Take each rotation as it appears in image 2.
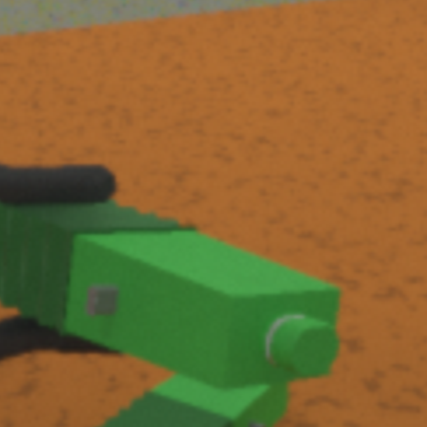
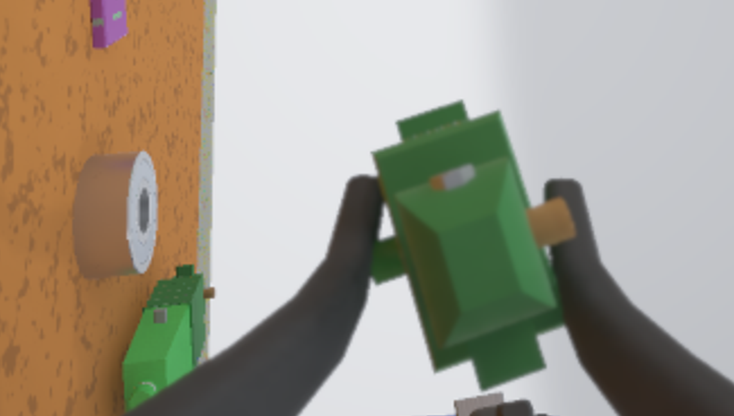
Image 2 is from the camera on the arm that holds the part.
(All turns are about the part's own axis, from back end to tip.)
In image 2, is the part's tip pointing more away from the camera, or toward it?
away
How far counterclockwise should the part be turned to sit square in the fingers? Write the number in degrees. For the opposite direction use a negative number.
-18.9
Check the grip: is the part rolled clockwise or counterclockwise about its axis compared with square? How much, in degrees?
18.9° counterclockwise
